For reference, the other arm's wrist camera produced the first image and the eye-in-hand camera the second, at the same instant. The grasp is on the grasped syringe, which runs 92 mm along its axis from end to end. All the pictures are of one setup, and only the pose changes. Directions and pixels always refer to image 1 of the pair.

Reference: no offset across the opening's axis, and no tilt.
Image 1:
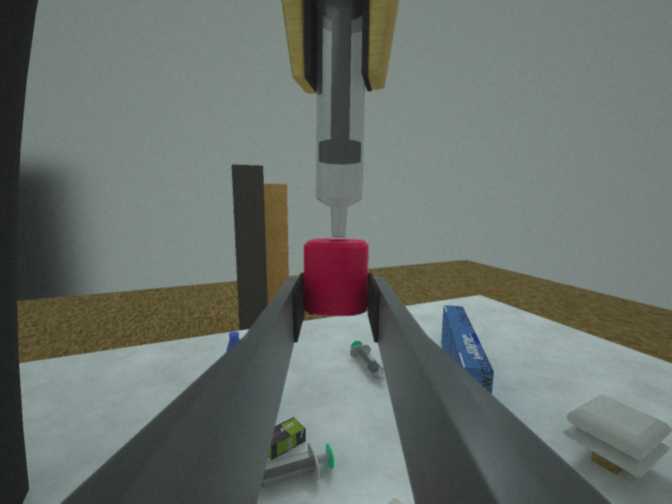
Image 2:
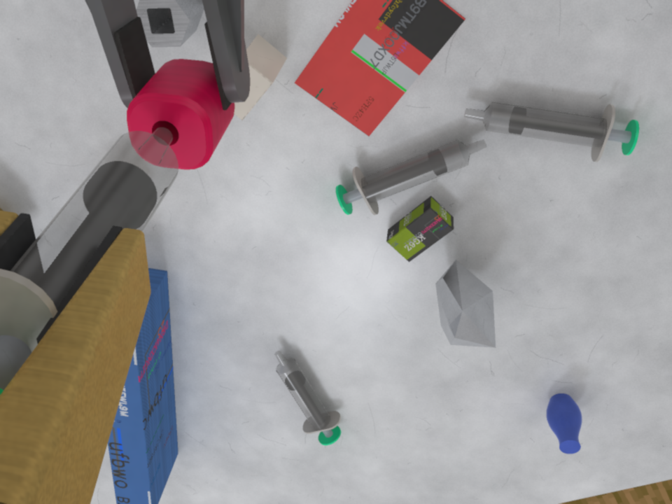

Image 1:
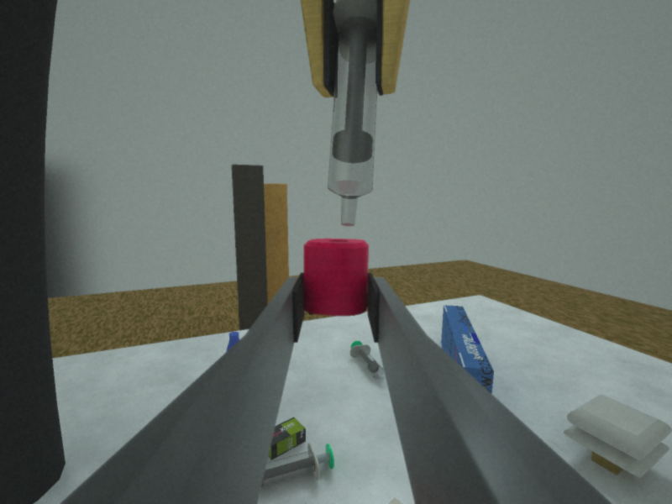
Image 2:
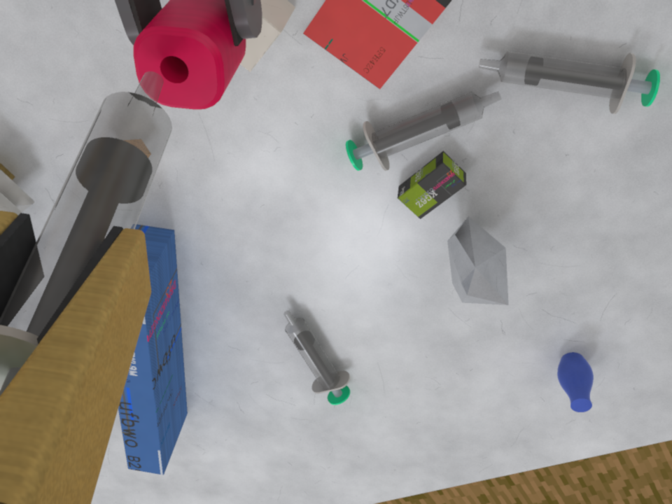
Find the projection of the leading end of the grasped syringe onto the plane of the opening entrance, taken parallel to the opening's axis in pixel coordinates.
(347, 241)

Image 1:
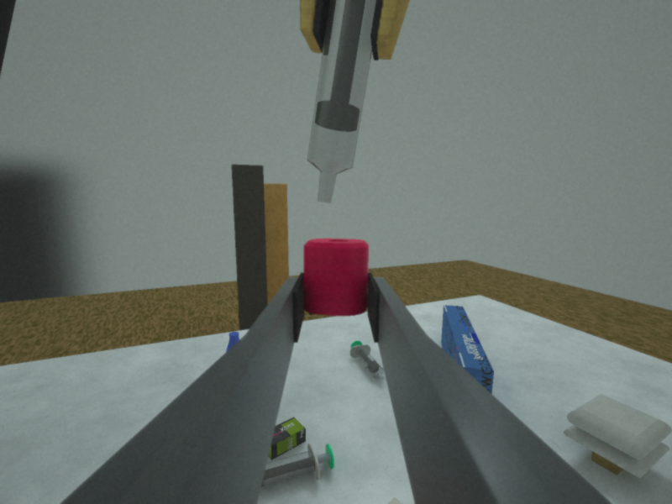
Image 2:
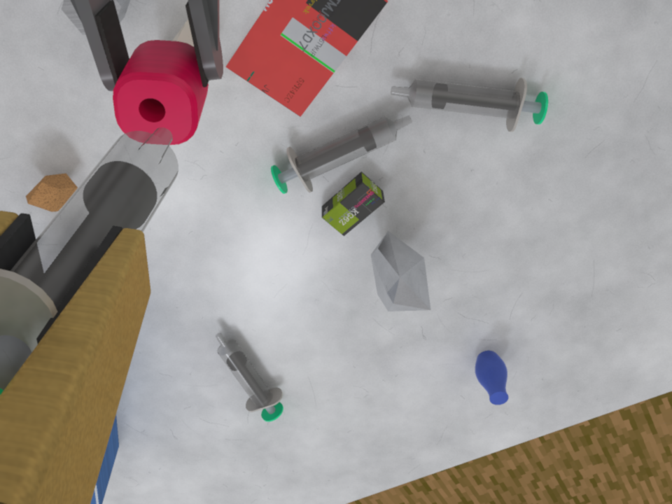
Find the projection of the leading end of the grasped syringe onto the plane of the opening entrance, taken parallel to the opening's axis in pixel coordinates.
(323, 240)

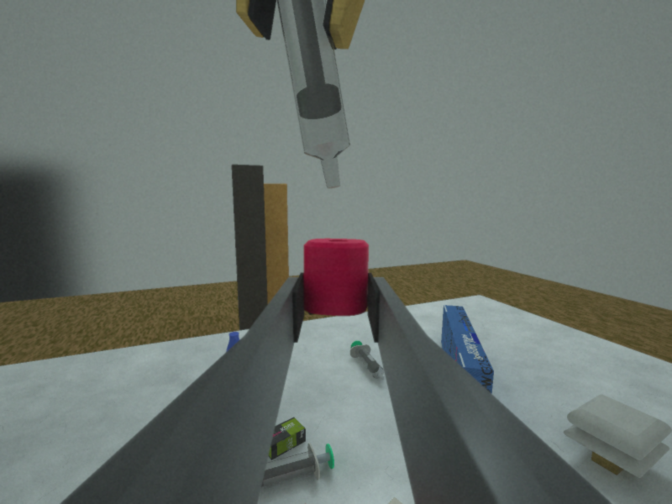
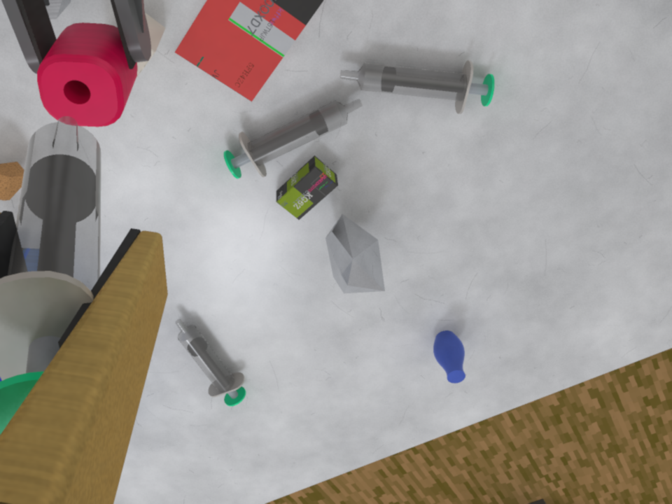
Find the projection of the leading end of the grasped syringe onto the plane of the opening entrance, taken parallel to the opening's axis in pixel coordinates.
(333, 240)
